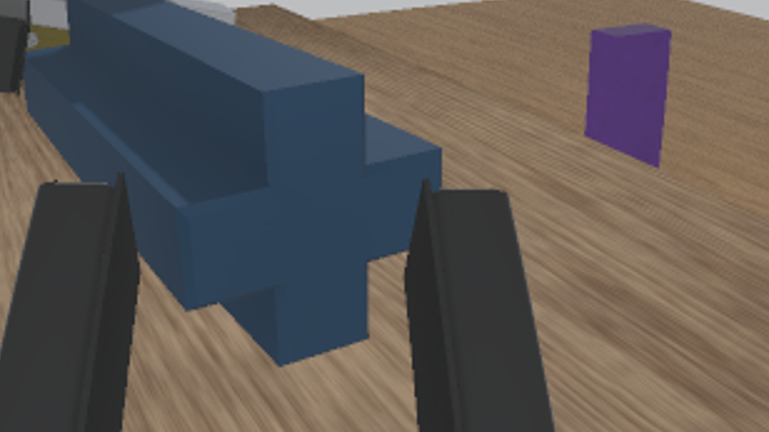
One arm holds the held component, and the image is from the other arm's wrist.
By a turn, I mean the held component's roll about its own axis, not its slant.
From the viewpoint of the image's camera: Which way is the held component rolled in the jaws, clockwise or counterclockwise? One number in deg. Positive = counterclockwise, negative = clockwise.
16
